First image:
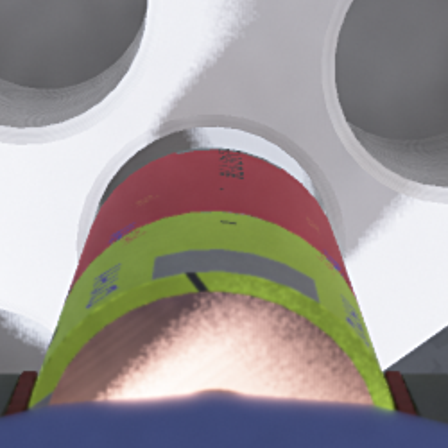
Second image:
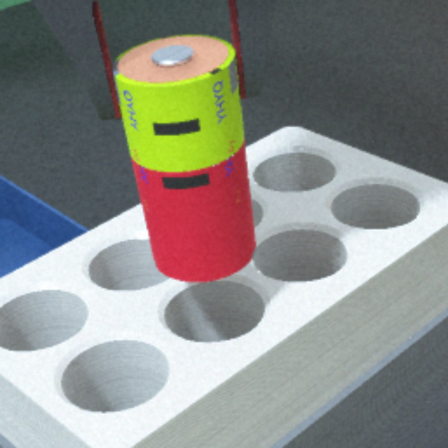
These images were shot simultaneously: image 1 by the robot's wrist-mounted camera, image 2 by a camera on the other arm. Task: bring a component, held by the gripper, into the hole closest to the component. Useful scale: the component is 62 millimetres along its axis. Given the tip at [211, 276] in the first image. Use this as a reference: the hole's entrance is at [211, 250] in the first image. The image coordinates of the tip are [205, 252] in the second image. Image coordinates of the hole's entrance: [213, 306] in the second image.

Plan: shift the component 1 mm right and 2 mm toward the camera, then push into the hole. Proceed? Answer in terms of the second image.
Yes. It's already straight, so go ahead.
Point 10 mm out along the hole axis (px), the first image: [214, 268]
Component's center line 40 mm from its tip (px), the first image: [211, 377]
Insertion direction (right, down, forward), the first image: [-0.06, -0.35, 0.94]
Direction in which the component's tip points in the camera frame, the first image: [-0.03, -0.35, 0.94]
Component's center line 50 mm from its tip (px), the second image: [179, 98]
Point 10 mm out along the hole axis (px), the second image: [210, 281]
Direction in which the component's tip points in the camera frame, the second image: [0.10, 0.69, 0.72]
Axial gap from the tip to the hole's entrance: 20 mm
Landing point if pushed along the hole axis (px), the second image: [211, 303]
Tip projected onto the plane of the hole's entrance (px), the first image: [206, 239]
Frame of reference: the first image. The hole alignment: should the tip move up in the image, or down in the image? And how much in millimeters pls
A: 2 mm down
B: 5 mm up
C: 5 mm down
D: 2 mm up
A
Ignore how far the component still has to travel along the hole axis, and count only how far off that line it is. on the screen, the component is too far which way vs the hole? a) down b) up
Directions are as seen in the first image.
b
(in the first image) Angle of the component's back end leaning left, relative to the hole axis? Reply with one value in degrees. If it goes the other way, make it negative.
2
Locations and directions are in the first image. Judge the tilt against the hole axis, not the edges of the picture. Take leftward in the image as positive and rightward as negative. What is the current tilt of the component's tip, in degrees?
-2°
